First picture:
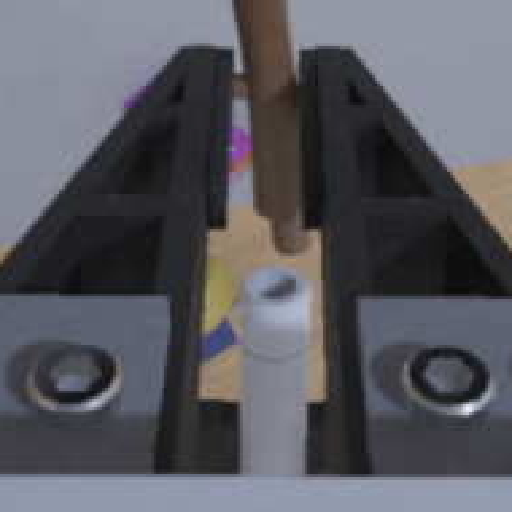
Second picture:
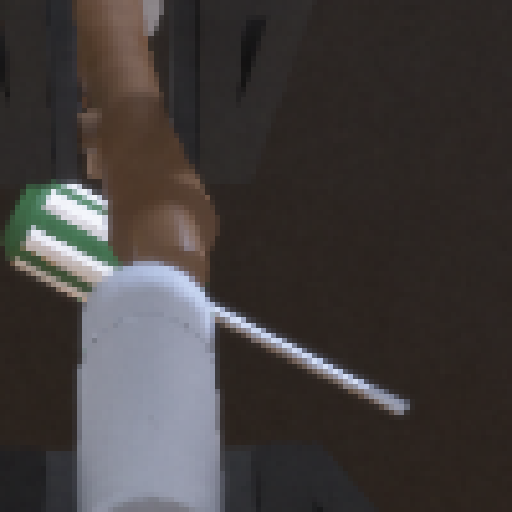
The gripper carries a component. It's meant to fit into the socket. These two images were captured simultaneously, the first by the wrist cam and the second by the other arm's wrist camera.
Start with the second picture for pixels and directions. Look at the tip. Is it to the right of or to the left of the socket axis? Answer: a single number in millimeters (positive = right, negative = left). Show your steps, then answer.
Tip at (175, 274), socket at (146, 317)
Gap along the axis ≈ 5.0 mm
Pushed straight in, it lands at (177, 315)
Its miss has a component of 30.4 px right
Scale that way ≈ 17.92 px/mm
Offset = 30.4 / 17.92 = 1.7 mm
So: 1.7
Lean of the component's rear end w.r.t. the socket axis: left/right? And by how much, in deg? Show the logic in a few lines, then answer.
Tip at (175, 274)
30 mm back along its center line: (110, 53)
If it were straight, that would be at (167, 75)
The difference has a component of 56.8 px left
At about 14.72 px/mm, that's 56.8 / 14.72 = 3.9 mm
Its rear end leans asin(3.9 / 30) = 7° that way, so its tip points right
So: Left, 7 degrees
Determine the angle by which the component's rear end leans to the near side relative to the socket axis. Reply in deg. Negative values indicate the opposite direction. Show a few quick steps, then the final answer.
Tip at (175, 274)
30 mm back along its center line: (110, 53)
If it were straight, that would be at (167, 75)
The difference has a component of 25.6 px to the near side
At about 13.74 px/mm, that's 25.6 / 13.74 = 1.9 mm
Its rear end leans asin(1.9 / 30) = 4° that way, so its tip points to the far side
So: 4
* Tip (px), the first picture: (293, 244)
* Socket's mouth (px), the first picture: (275, 285)
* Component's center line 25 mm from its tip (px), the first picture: (262, 24)
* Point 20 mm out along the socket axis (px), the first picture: (278, 110)
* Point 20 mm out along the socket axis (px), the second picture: (144, 168)
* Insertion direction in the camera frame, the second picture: [0.03, 0.48, -0.88]
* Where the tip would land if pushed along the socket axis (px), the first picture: (292, 285)
